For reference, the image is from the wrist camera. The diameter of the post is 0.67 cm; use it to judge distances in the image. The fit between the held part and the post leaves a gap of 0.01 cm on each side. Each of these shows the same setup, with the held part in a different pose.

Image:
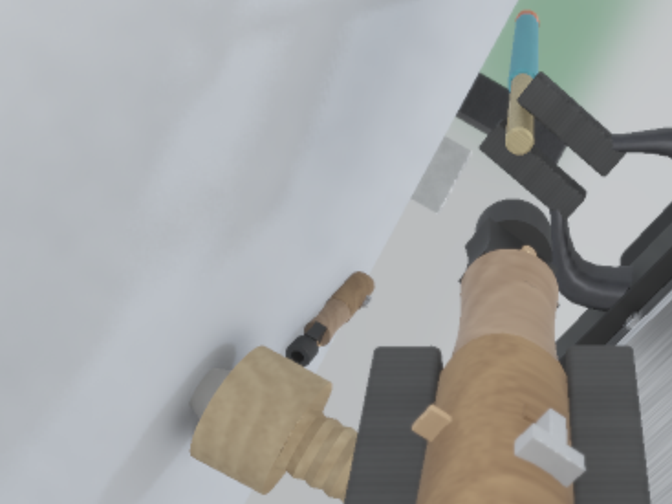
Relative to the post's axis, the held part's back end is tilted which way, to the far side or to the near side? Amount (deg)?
0.0°

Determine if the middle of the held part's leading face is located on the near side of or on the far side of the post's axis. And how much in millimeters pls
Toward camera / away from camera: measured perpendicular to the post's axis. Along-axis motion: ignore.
0 mm
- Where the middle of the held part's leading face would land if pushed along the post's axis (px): x=519, y=142
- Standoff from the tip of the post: 52 mm

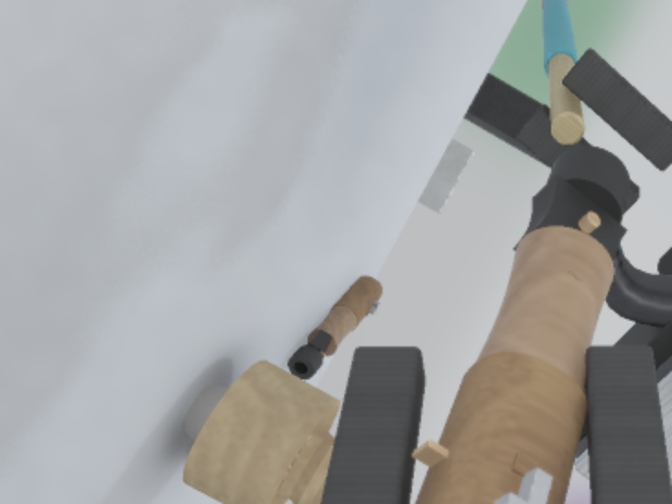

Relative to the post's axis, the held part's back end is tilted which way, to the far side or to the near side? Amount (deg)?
13.6° to the far side

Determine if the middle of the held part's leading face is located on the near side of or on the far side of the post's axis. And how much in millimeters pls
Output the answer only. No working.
1 mm to the far side
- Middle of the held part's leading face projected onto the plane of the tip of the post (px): x=583, y=130
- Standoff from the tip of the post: 27 mm
